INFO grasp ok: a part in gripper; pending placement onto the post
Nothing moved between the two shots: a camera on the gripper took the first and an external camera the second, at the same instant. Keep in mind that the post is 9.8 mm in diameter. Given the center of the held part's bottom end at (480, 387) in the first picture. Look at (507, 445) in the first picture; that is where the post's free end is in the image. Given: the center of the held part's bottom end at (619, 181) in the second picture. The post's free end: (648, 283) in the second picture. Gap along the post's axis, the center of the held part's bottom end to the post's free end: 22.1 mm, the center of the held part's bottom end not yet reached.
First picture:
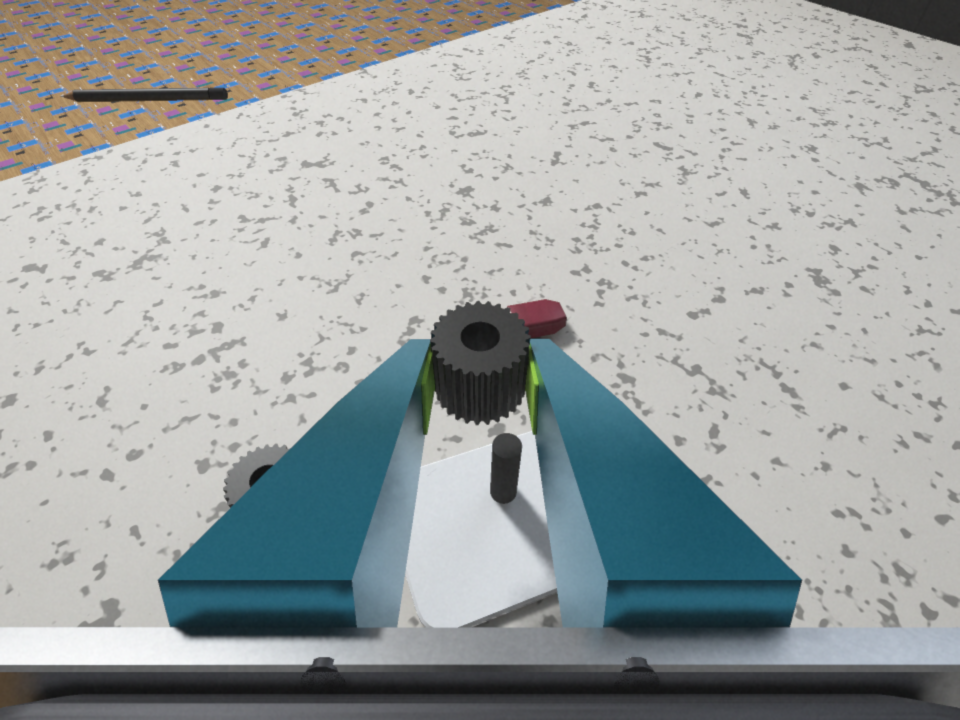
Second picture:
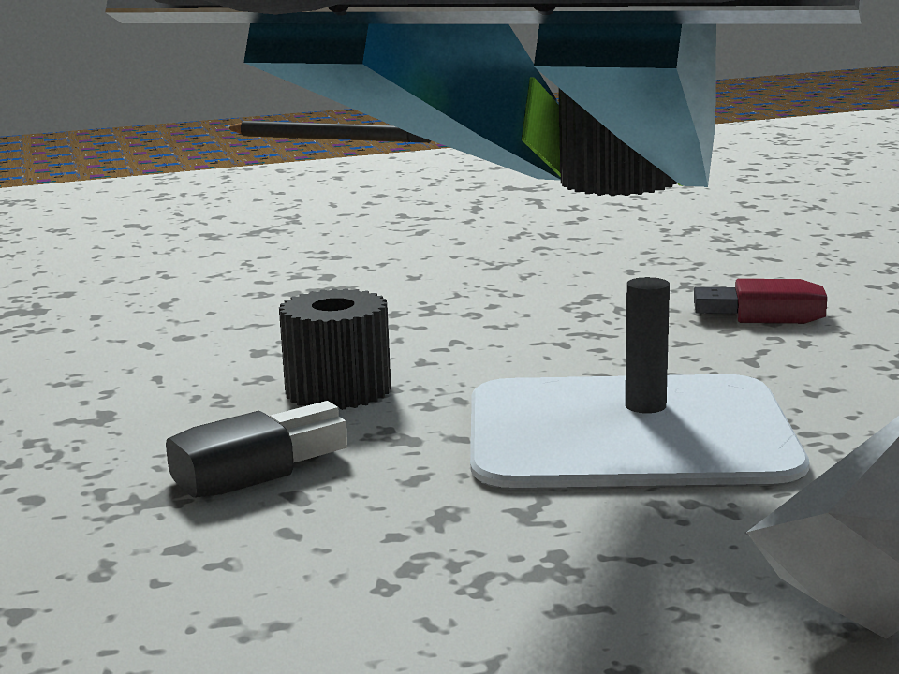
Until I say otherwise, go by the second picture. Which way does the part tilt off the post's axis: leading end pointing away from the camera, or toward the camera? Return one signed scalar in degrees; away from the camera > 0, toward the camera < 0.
2
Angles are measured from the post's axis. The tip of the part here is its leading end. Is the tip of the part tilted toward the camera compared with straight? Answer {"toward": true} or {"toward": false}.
{"toward": false}
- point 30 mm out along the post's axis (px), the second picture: (651, 154)
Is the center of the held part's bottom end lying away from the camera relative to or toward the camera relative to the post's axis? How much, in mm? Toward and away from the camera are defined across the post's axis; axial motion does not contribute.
away, 8.4 mm
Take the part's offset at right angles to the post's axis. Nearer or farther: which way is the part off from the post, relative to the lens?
Farther
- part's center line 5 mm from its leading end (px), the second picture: (619, 160)
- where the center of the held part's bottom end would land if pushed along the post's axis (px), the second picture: (617, 272)
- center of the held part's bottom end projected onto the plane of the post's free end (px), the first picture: (479, 429)
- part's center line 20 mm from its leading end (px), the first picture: (480, 343)
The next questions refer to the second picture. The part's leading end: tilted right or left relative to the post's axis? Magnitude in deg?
right, 1°
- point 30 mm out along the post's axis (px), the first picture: (512, 387)
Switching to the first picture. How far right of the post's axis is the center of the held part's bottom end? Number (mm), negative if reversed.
-9.3
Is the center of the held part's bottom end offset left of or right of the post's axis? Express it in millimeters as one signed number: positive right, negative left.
-9.3
